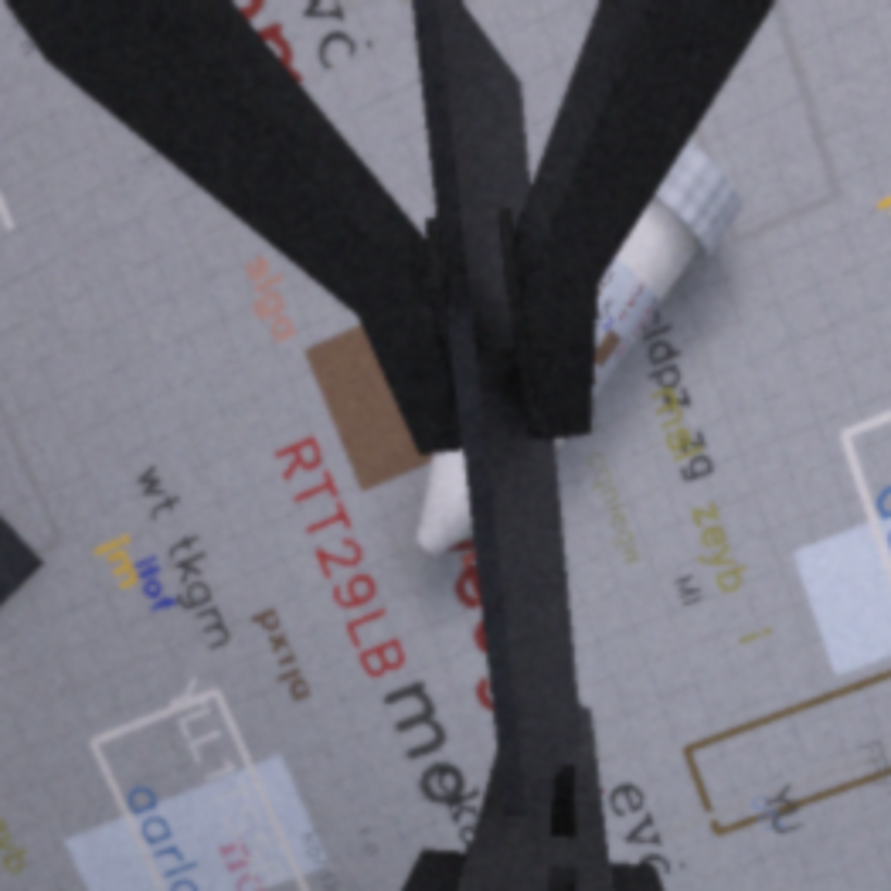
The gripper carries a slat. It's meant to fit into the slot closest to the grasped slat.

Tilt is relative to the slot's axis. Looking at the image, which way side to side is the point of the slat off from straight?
Right

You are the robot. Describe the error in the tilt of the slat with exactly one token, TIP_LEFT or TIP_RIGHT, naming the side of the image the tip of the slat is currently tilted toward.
TIP_RIGHT

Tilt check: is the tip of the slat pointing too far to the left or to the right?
right

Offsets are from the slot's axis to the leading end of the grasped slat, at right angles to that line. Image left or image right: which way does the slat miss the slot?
Image left

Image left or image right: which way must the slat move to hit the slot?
Image right
